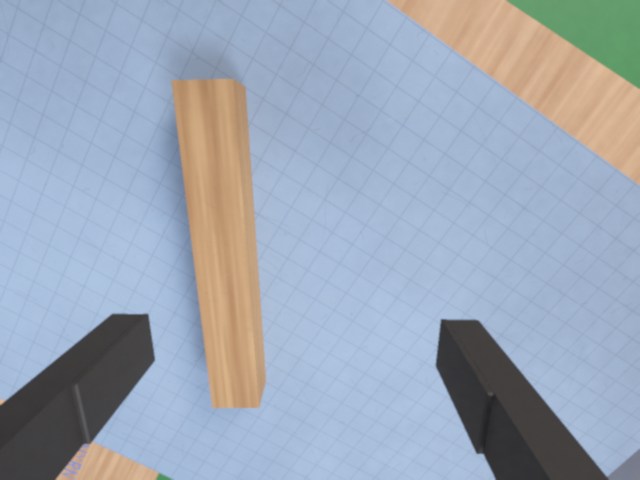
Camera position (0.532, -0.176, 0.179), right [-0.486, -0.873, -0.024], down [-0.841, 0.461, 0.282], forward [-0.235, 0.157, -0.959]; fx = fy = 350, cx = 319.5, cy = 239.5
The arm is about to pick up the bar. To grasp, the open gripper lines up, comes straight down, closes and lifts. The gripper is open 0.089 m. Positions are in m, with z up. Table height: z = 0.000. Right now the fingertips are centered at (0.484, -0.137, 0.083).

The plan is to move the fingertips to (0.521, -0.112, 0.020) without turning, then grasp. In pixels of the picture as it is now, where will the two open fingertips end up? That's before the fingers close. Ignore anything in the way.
(127, 224) and (315, 226)

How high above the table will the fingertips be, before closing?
0.020 m

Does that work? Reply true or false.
true
